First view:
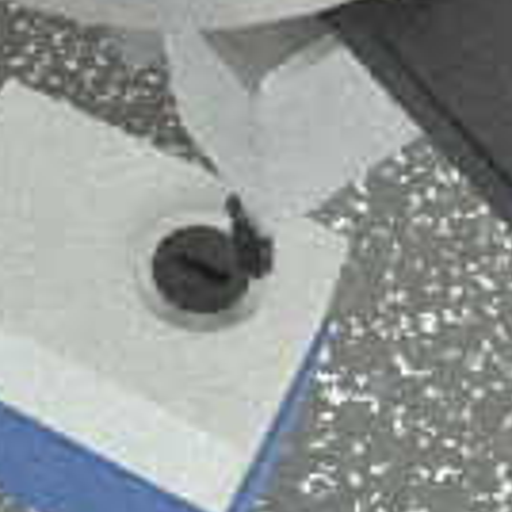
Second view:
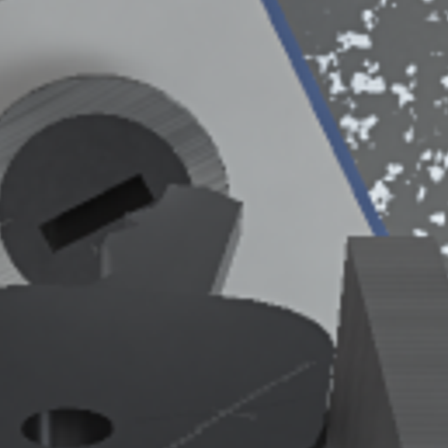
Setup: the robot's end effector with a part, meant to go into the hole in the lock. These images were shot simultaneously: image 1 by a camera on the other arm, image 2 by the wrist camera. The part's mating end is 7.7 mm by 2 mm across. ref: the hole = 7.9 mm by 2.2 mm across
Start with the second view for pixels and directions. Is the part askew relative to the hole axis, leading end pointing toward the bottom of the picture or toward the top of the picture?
Up

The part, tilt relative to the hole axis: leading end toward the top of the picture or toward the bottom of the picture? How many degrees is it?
Up, 3°

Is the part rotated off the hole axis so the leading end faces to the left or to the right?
Right

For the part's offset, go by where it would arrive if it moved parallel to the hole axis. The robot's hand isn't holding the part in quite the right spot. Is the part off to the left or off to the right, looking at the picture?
It's off to the right.

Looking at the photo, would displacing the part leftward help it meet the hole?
Yes

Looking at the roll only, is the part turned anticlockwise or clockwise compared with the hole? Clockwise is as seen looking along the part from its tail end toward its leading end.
Clockwise

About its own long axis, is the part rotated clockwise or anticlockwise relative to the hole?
Clockwise

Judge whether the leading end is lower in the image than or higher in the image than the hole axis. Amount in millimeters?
Higher, 3 mm

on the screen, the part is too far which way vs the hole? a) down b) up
b

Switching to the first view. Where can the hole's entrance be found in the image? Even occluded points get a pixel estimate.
(201, 268)

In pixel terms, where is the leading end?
(249, 267)

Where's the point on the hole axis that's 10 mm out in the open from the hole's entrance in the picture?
(208, 232)

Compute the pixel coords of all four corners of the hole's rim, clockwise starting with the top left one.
(179, 250), (231, 275), (224, 287), (172, 262)

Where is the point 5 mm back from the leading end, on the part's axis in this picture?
(248, 245)

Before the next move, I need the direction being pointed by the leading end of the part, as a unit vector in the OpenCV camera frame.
[0.10, 0.66, 0.75]

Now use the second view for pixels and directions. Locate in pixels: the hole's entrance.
(96, 213)

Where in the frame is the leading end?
(186, 200)

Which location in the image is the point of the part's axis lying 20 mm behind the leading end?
(135, 311)

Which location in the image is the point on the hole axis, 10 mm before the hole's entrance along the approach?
(92, 254)

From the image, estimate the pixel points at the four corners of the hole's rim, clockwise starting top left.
(37, 225), (140, 172), (155, 200), (53, 252)

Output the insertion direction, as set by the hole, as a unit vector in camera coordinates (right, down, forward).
[0.05, -0.40, 0.92]

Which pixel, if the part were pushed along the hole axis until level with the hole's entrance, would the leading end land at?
(183, 174)

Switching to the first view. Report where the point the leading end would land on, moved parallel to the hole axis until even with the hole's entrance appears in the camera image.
(243, 292)

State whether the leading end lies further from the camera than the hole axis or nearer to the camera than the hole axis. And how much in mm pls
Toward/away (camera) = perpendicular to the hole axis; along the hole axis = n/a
Nearer, 2 mm

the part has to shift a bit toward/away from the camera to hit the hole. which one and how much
away, 2 mm
